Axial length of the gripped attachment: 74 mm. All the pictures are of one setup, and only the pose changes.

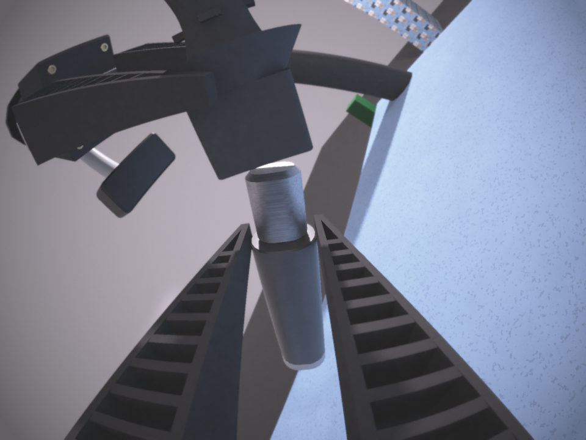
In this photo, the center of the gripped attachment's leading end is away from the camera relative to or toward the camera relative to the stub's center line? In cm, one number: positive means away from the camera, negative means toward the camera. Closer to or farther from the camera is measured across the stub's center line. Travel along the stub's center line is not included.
-0.11
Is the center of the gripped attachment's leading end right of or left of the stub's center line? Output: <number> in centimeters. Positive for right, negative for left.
-0.15
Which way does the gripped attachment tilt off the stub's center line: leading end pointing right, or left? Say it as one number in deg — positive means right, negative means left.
10
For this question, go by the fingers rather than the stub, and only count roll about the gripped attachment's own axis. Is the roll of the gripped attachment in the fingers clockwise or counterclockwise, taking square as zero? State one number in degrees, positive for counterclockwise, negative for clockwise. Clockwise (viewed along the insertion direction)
29

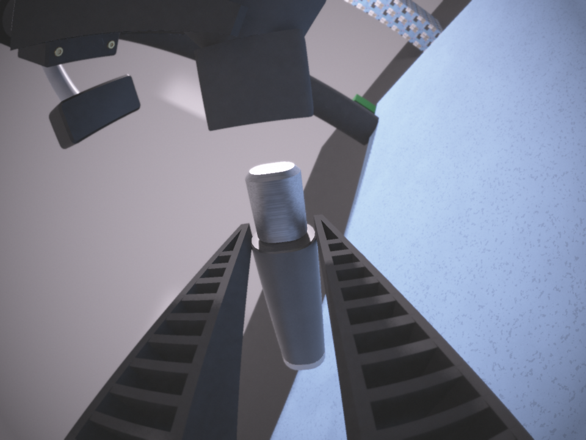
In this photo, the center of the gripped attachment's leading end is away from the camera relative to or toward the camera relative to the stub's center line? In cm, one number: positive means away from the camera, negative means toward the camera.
-0.28
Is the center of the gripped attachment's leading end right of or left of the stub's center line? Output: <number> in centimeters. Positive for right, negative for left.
0.06
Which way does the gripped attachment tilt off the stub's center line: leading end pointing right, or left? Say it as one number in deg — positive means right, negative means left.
0
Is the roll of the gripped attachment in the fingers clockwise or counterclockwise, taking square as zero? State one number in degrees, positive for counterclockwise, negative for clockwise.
14

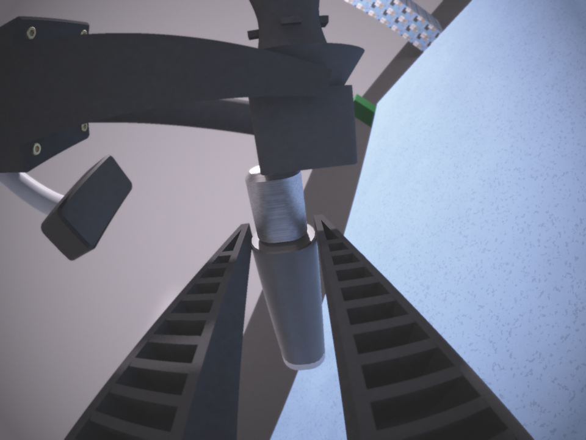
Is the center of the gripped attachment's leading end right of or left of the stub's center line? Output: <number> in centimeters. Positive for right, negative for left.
1.22
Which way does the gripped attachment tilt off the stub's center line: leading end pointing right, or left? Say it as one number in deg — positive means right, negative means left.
0
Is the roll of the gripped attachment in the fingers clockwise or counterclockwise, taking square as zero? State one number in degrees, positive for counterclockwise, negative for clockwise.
0

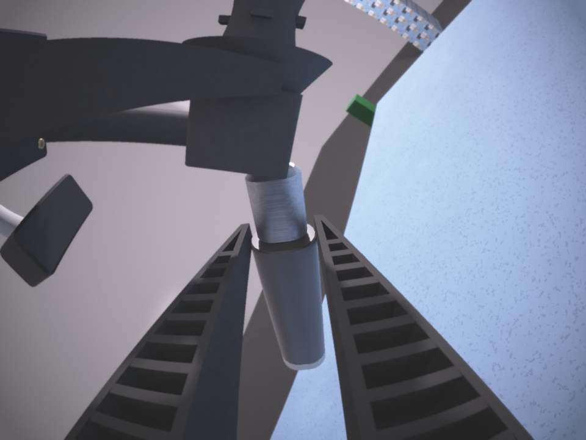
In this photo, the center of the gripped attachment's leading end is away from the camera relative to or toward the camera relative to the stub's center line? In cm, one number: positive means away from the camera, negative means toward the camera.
-0.36
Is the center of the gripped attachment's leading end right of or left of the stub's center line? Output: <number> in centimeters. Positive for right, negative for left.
-1.03
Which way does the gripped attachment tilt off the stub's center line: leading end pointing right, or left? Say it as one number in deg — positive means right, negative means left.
-18
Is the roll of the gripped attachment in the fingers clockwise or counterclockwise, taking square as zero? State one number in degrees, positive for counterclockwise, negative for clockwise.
-7

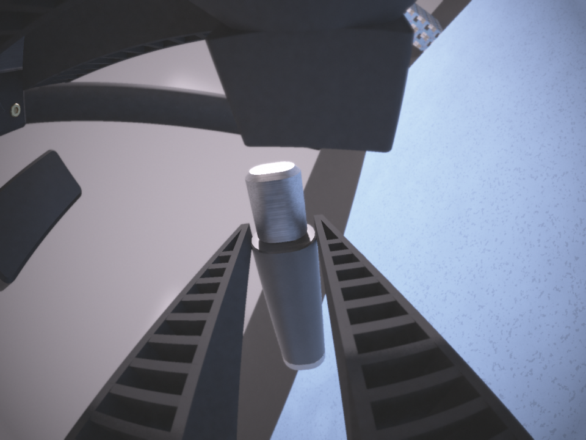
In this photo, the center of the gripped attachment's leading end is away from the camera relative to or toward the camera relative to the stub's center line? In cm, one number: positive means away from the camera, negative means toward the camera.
-2.68
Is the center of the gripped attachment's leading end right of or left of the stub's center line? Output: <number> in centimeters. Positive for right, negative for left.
1.55
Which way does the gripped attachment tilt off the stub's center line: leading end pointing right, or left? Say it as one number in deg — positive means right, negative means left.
2
